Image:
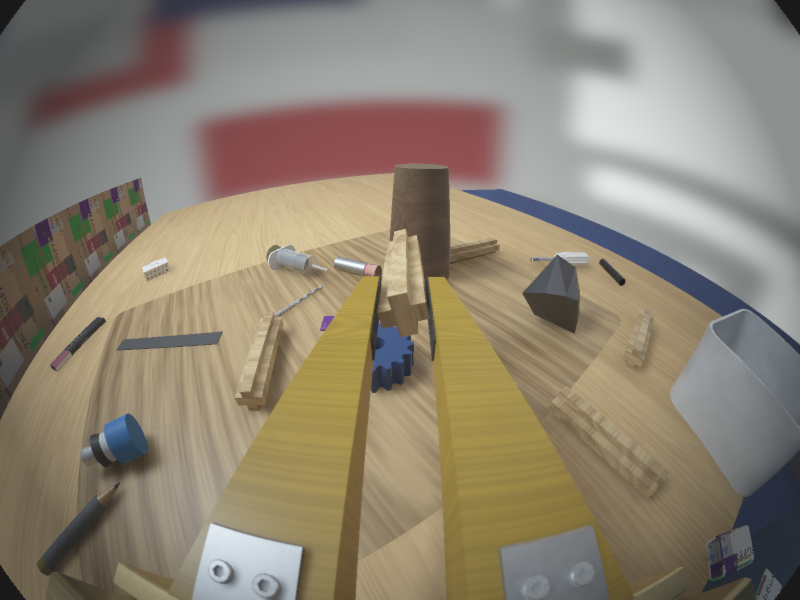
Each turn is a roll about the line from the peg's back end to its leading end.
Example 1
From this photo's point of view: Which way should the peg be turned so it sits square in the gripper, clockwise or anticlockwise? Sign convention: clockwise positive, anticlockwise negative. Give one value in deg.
15
